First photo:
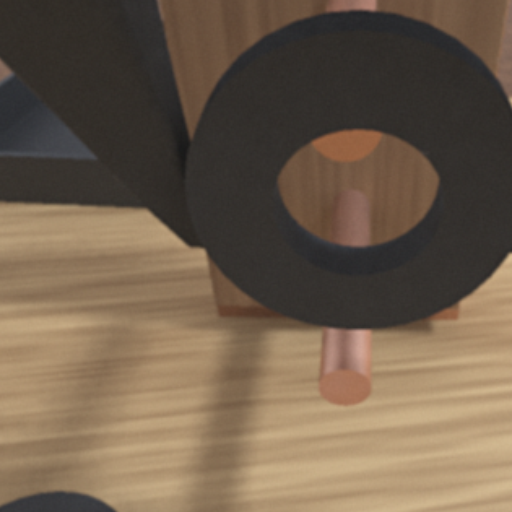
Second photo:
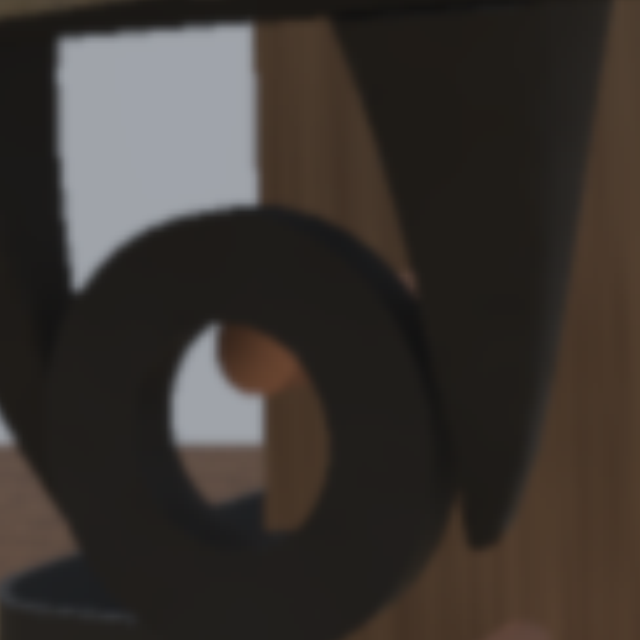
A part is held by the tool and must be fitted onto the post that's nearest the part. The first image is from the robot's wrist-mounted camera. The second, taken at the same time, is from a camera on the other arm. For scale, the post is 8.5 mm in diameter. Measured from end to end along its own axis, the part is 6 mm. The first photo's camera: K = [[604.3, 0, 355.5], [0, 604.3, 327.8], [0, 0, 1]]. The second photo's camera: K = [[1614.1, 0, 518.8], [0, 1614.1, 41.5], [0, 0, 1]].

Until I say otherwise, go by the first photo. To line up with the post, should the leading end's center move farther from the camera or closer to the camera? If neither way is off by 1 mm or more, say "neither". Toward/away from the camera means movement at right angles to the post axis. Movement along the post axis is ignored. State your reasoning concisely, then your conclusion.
The first photo: leading end at (358, 181), post at (344, 126)
The second photo: leading end at (265, 421), post at (255, 347)
Let g be the gap along the axis, d the offset away from the first photo's camera, and s the offset to the right in the first photo
s ≈ 1.8 mm
In the first photo it looks 6.0 mm out along the axis: 0.39 g + 0.92 d - 0.03 s = 6.0
In the second photo it looks 0.4 mm out along the axis: 0.54 g + 0.18 d - 0.82 s = 0.4
Solving: g = 1.5 mm, d = 5.9 mm
=> Closer
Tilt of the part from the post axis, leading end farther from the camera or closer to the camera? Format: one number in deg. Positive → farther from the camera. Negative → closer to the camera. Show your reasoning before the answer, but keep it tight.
Leading end at (358, 181)
10 mm back along its center line: (358, 232)
If it were straight, that would be at (357, 227)
The difference has a component of 4.9 px farther from the camera
At about 8.15 px/mm, that's 4.9 / 8.15 = 0.6 mm
Its back end leans asin(0.6 / 10) = 3° that way, so its leading end points closer to the camera
=> -3
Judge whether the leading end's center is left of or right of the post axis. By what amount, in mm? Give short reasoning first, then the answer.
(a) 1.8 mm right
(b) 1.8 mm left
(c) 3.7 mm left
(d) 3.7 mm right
Leading end at (358, 181), post at (344, 126)
Gap along the axis ≈ 1.3 mm
Pushed straight on, it lands at (358, 176)
Its miss has a component of 15.3 px right
Scale that way ≈ 8.67 px/mm
Offset = 15.3 / 8.67 = 1.8 mm
=> a
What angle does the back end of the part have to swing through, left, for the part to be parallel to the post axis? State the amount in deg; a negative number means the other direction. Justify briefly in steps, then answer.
Leading end at (358, 181)
10 mm back along its center line: (358, 232)
If it were straight, that would be at (357, 227)
The difference has a component of 1.1 px right
At about 9.51 px/mm, that's 1.1 / 9.51 = 0.1 mm
Its back end leans asin(0.1 / 10) = 1° that way, so its leading end points left
=> 1
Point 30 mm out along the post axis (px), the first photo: (335, 291)
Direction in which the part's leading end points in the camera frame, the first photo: [0.00, -0.71, 0.71]
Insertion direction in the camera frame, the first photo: [0.01, -0.66, 0.75]
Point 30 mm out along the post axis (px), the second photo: (24, 399)
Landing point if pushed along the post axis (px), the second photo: (272, 419)
